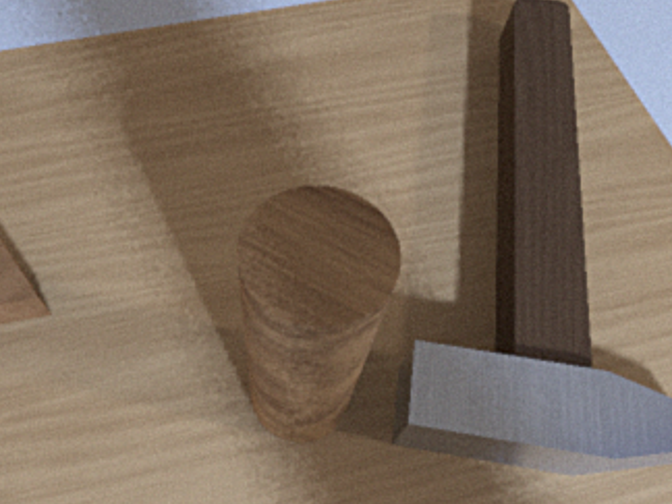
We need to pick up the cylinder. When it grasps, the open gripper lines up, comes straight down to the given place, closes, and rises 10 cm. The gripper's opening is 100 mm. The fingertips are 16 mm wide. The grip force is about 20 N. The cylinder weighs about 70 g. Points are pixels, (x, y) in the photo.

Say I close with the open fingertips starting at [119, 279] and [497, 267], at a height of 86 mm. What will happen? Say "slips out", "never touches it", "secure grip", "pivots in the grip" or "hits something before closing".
secure grip
